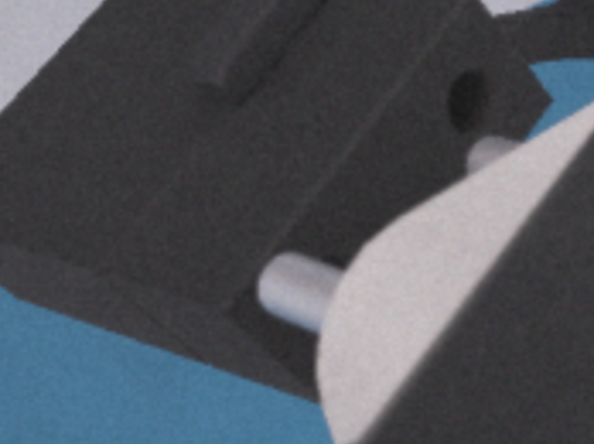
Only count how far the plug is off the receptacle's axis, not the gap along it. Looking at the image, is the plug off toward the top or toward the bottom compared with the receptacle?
It's off toward the bottom of the image.
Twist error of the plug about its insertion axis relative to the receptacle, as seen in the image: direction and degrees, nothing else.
clockwise 23°
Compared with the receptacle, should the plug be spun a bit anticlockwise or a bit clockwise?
anticlockwise
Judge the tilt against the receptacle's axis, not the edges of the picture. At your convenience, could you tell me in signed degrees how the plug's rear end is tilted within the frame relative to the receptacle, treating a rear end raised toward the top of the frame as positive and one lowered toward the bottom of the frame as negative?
-5°
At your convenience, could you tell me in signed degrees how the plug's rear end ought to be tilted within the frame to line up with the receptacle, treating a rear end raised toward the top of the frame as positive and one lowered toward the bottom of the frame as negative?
+5°
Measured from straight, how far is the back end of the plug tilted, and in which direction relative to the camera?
3°, away from the camera
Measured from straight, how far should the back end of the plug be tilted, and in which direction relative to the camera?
3°, toward the camera
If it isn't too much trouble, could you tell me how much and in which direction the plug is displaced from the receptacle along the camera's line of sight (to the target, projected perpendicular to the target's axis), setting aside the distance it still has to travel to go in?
4.5 mm toward the camera
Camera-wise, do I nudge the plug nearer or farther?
farther
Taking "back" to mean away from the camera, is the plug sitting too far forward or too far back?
too far forward
